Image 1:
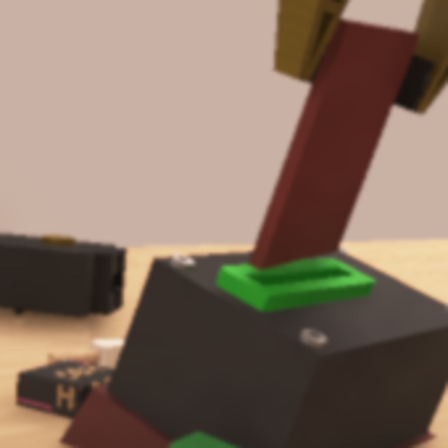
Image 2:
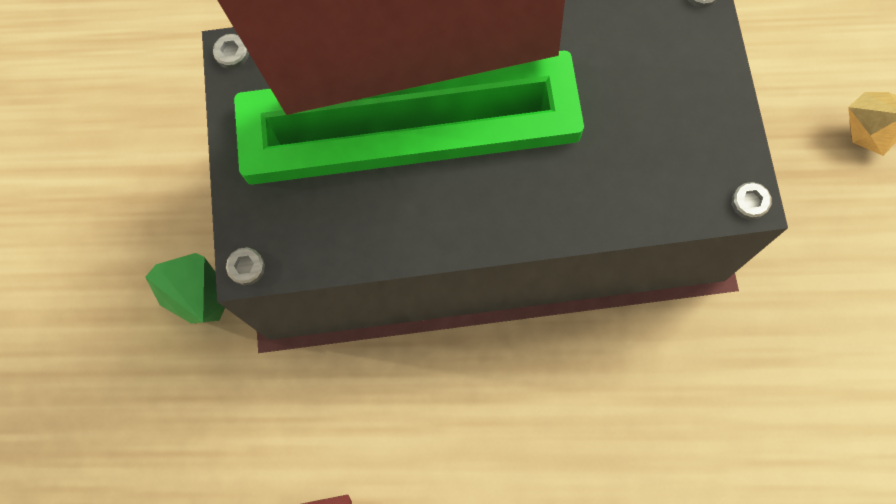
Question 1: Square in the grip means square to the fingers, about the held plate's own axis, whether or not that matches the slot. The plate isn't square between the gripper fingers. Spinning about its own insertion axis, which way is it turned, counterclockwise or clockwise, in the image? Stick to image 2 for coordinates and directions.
counterclockwise
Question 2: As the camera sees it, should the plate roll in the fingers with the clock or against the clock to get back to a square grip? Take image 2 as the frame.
with the clock
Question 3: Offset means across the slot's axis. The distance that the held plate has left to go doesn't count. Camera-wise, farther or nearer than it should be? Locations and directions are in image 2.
Farther
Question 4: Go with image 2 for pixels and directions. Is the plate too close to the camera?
No.
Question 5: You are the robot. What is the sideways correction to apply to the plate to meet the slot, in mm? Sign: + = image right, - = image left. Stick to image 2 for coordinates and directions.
-3.2 mm
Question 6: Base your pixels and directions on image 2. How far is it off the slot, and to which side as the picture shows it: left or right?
3.2 mm to the right
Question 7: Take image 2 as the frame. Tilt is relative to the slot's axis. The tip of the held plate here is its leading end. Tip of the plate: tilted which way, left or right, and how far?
2° to the right
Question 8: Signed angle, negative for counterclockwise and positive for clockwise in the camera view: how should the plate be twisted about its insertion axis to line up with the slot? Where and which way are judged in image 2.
4°
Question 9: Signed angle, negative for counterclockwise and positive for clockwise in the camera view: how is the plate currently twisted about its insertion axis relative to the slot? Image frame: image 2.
-4°
